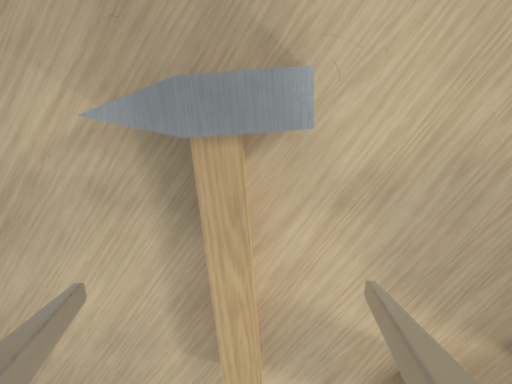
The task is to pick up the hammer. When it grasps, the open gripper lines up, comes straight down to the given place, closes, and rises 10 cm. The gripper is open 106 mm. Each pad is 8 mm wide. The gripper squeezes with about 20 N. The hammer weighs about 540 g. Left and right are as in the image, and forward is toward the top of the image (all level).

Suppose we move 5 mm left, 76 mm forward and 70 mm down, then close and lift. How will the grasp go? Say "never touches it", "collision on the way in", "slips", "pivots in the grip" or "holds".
slips
